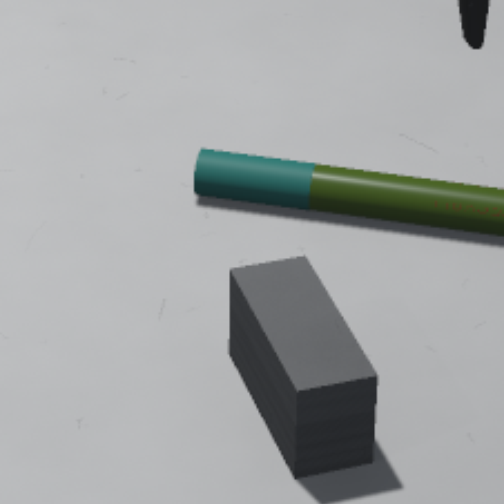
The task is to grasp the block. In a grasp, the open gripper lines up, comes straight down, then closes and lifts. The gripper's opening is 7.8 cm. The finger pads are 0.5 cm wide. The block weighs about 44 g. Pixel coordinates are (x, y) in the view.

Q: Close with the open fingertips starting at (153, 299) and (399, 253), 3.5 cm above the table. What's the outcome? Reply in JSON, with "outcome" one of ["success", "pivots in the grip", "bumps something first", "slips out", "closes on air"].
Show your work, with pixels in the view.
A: Way in: clear.
Between the pads: nothing. They close 0.3 cm short of it.
Answer: {"outcome": "closes on air"}
